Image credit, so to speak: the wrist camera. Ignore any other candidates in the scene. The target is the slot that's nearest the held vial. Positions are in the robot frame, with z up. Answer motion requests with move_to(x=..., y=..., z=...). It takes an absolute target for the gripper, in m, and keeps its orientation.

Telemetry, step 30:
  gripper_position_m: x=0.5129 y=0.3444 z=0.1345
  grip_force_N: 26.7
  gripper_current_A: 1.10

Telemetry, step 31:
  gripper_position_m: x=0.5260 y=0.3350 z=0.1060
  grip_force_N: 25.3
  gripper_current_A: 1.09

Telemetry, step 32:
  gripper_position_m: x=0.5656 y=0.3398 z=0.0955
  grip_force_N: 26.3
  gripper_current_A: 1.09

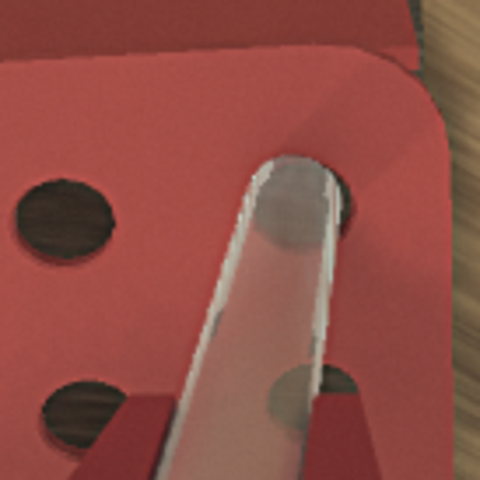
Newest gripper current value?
1.09 A
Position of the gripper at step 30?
x=0.5129 y=0.3444 z=0.1345
